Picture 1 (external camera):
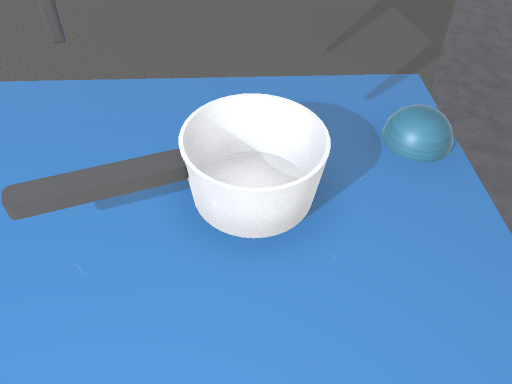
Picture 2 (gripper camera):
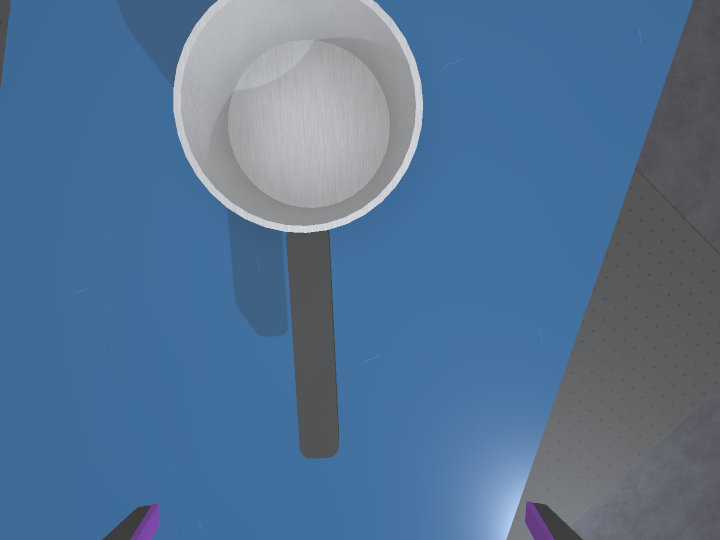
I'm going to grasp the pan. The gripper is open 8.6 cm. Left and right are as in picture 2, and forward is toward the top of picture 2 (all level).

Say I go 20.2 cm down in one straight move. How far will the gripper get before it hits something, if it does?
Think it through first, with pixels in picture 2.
Path of the gripper's tip: (344, 512) to (346, 304)
Height above the table: 19.7 cm to -0.5 cm
After 19.7 cm, a finger hits the table at (412, 302).
Answer: About 19.7 cm
